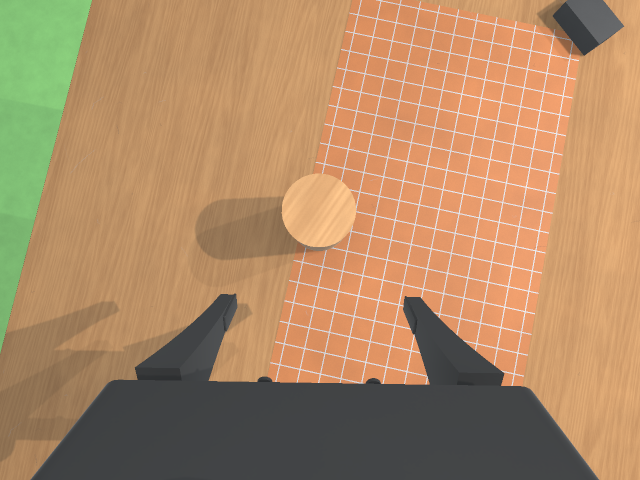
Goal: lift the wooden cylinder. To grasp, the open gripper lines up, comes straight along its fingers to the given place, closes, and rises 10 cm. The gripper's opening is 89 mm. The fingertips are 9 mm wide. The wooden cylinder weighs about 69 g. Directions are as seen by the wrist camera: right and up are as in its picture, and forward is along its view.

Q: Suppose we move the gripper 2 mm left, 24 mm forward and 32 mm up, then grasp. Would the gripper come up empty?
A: Yes.

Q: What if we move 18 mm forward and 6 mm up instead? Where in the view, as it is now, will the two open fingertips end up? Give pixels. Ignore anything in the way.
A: (244, 285) and (395, 287)

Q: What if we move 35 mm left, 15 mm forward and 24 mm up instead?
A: (184, 255) and (337, 257)

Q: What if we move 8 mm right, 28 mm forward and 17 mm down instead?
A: (261, 319) and (404, 321)

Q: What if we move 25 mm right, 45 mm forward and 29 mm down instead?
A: (290, 330) and (423, 332)
